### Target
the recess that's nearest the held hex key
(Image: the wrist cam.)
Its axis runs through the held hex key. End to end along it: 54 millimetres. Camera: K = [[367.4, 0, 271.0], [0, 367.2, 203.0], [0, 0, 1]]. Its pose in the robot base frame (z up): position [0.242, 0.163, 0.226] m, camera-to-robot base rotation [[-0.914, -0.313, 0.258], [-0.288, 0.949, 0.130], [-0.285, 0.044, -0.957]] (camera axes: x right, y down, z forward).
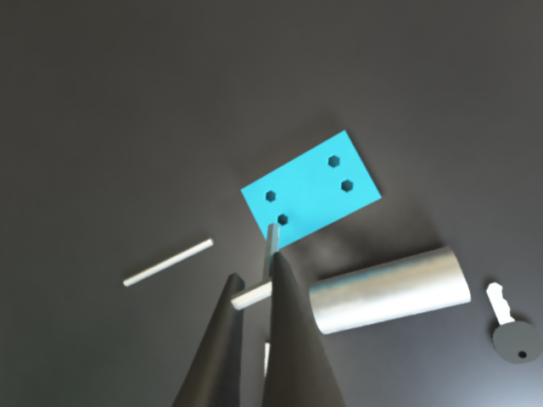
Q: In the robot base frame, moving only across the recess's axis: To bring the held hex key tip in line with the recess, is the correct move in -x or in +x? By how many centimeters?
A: 0.18 cm +x
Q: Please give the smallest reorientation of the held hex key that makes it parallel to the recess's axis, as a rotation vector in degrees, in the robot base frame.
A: [19, 20, 0]
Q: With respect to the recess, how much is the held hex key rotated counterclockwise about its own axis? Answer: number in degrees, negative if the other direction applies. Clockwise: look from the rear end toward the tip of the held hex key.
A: 0
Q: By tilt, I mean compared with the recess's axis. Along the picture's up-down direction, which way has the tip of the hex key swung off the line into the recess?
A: Upward
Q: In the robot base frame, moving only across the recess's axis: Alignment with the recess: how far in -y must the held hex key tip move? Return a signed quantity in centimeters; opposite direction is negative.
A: 0.19
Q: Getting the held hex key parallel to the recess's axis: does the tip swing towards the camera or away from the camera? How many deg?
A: 4° towards
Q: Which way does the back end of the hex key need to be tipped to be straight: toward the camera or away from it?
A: The back end needs to be tipped away from the camera.
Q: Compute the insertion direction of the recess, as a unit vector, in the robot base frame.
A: [0.00, 0.00, -1.00]
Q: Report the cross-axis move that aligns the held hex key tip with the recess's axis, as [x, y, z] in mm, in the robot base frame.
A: [1.8, -1.9, 0.0]
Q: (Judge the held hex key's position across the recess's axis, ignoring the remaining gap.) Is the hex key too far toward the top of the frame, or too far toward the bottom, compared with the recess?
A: Too far toward the bottom
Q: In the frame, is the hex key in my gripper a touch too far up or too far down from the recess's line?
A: down
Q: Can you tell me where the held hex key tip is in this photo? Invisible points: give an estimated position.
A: (273, 227)
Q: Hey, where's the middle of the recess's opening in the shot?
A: (282, 219)
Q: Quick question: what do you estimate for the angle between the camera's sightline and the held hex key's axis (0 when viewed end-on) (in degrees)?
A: 31
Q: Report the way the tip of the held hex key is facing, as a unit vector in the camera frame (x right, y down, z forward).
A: [0.05, -0.45, 0.89]
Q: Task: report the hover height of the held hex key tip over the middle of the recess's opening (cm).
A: 2.21
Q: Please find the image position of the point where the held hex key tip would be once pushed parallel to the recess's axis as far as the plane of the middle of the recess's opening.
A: (283, 223)
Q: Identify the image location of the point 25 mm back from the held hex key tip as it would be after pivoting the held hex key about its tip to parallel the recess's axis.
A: (259, 232)
